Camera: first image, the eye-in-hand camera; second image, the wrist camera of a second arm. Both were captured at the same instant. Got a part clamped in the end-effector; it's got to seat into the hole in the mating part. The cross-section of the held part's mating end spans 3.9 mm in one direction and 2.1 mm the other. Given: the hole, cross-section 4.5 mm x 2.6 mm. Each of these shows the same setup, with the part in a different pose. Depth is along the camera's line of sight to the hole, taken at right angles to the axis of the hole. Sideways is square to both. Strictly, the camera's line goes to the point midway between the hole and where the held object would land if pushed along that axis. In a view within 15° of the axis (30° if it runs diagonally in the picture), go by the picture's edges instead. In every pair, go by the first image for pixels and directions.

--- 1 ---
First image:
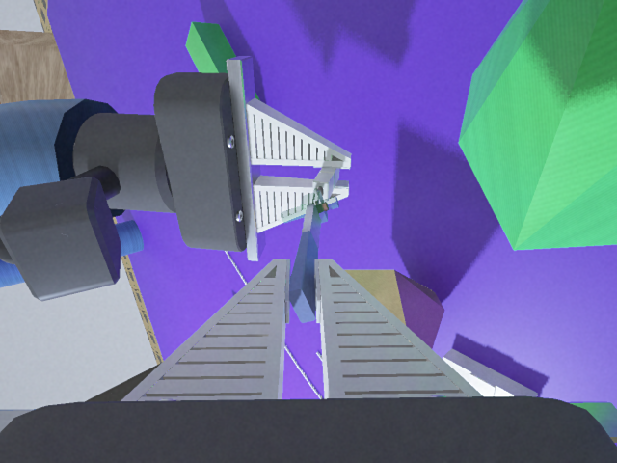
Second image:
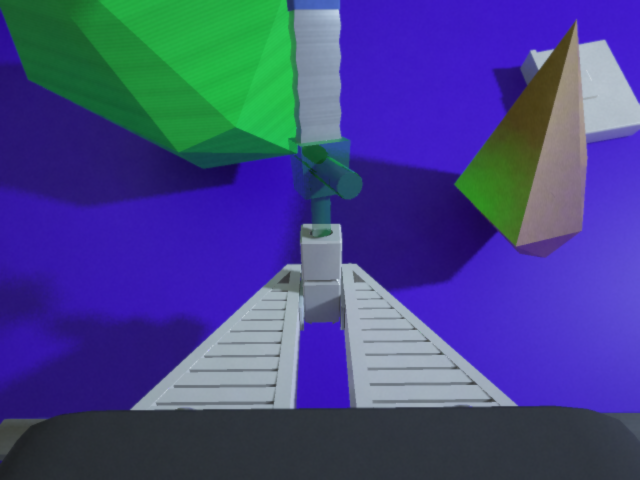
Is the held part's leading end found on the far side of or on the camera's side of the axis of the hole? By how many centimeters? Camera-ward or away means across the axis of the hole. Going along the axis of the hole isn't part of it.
0.1 cm to the far side

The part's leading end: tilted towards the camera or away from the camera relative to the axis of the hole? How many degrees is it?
6 degrees away

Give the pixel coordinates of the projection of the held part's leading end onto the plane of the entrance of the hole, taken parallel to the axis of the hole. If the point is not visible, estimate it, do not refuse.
[317, 191]

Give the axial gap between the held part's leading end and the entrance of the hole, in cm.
0.0

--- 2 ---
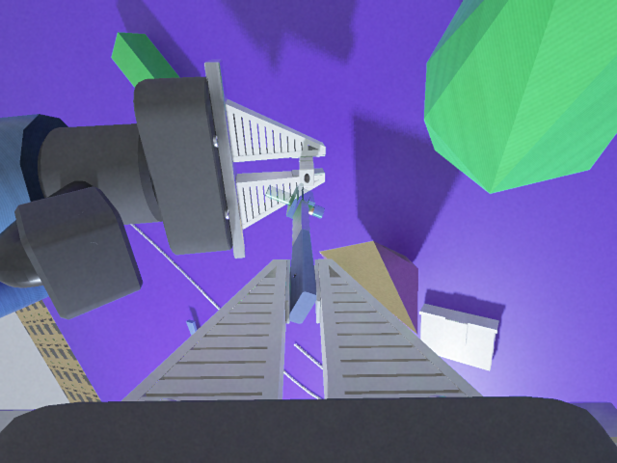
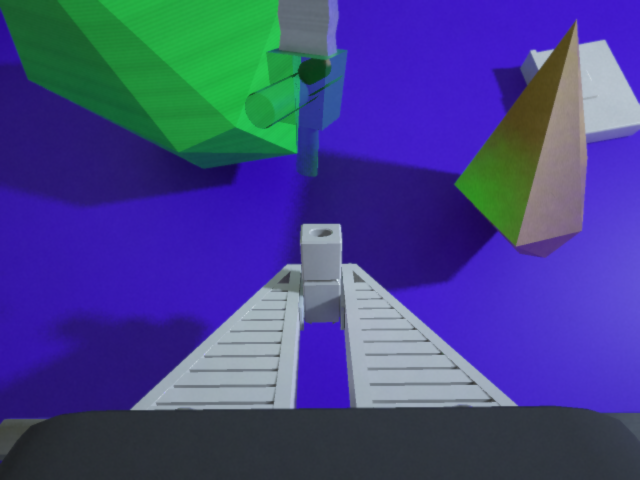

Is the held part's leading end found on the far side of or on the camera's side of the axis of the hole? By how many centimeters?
0.2 cm to the camera's side

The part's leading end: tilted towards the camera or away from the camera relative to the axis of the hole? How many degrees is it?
2 degrees towards

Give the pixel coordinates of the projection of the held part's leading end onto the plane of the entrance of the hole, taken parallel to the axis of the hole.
[300, 173]

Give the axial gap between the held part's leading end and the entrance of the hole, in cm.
1.5

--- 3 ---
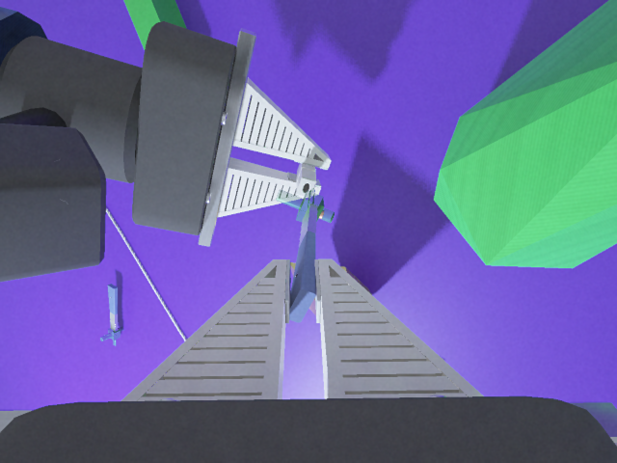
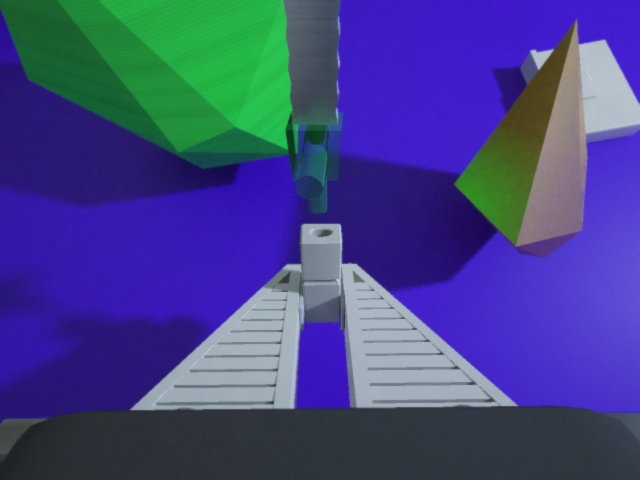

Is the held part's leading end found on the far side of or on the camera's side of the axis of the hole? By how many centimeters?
0.0 cm

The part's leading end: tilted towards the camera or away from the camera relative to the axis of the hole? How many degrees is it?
1 degree away

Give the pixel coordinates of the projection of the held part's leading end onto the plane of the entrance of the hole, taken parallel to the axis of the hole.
[311, 188]

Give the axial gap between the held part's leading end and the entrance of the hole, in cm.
0.4

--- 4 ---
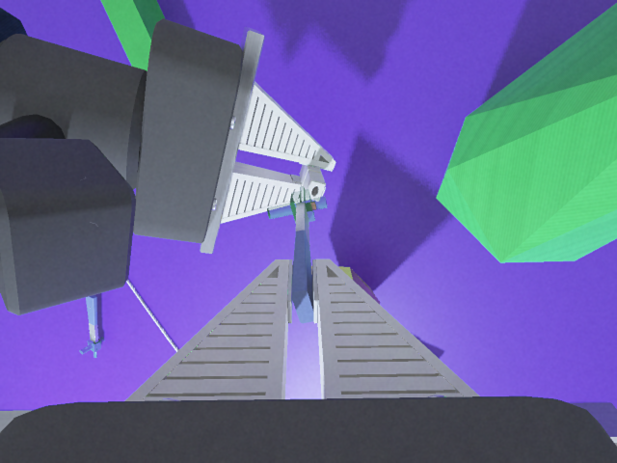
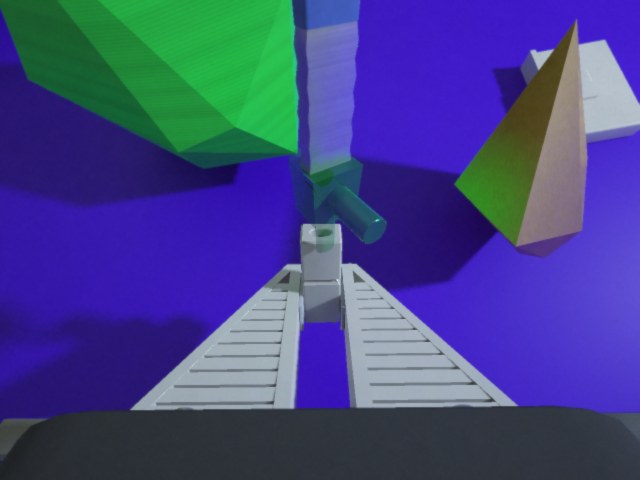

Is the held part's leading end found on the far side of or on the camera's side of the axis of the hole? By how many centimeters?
0.2 cm to the camera's side

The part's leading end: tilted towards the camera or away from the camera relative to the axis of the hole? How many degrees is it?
3 degrees away

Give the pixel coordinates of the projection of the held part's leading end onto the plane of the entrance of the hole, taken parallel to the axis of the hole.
[302, 189]

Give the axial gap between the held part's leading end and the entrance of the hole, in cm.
0.0
